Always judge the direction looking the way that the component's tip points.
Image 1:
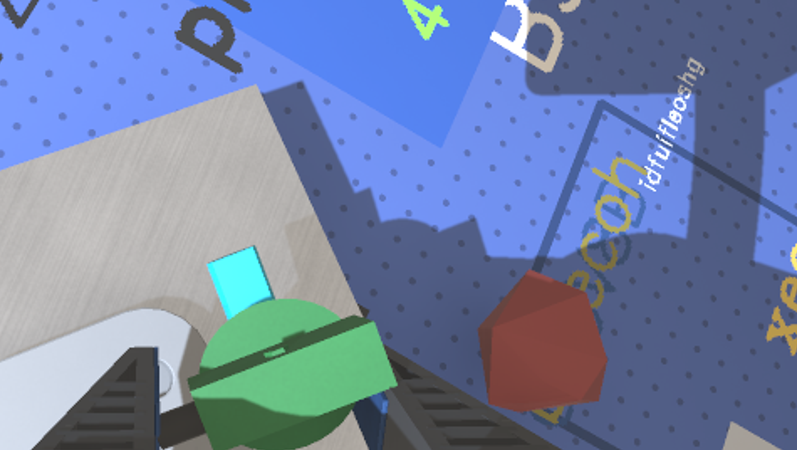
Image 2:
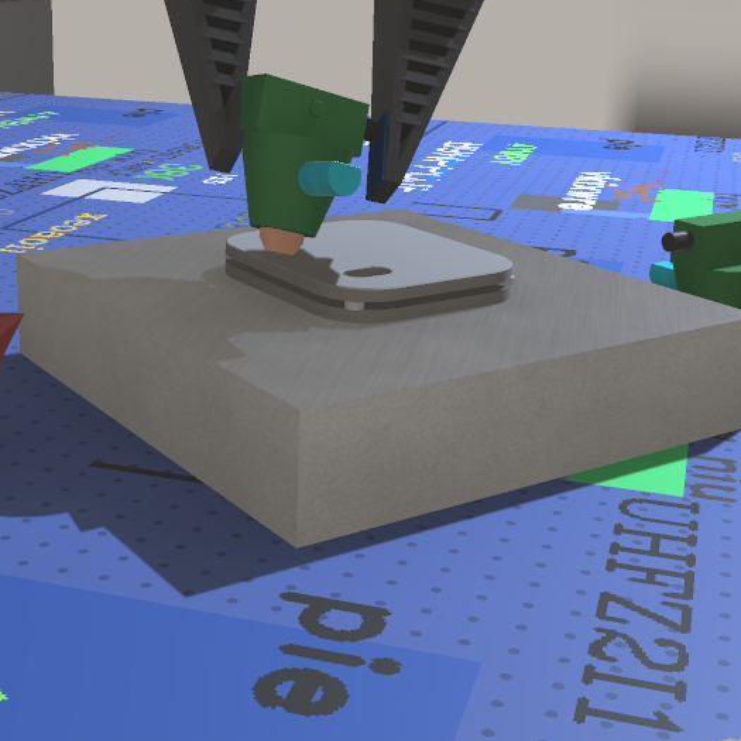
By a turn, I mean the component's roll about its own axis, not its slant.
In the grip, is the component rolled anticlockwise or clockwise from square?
Anticlockwise
